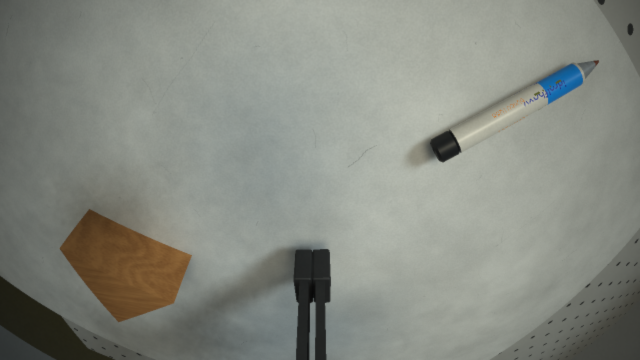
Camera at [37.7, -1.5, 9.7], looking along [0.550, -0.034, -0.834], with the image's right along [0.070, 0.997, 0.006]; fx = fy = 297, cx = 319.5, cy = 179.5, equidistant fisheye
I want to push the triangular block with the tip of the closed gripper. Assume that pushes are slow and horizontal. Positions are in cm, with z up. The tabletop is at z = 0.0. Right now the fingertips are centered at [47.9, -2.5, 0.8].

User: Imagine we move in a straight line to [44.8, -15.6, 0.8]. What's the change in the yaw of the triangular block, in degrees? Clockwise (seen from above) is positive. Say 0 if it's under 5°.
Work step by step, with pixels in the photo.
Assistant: The push goes from [313, 262] to [66, 215].
In the photo, it goes mostly left.
The center of mass is at [125, 272]. Projected to the push's height, it's at [130, 263].
The push's line passes above the center of mass.
Pushing left, above the center of mass, turns it counterclockwise.
Answer: -14

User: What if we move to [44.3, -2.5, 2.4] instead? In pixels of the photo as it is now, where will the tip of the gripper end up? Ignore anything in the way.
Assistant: [303, 226]

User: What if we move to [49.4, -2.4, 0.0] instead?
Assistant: [317, 268]
